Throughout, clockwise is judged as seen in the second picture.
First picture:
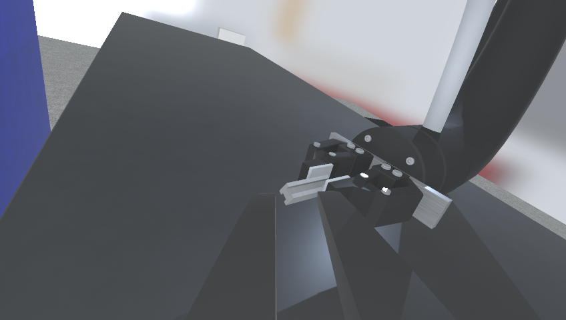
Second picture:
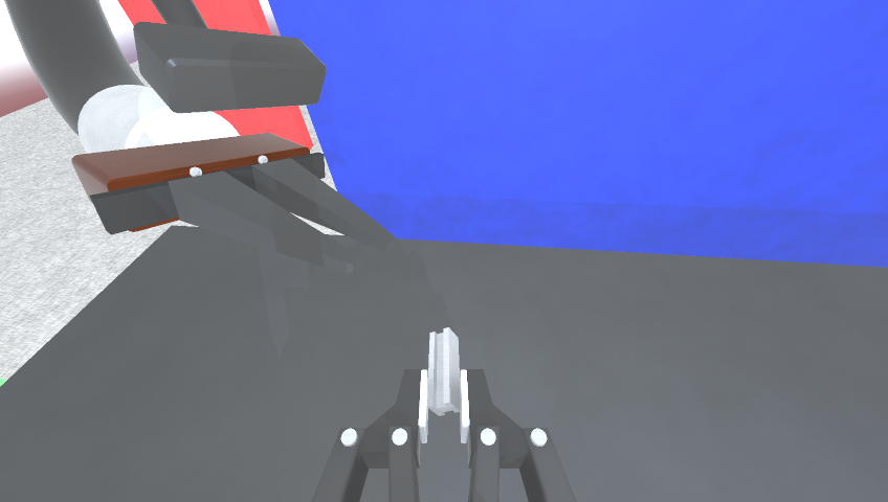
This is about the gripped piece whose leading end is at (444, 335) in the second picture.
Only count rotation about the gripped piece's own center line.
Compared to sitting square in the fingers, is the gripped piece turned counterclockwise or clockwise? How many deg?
27.9 degrees counterclockwise
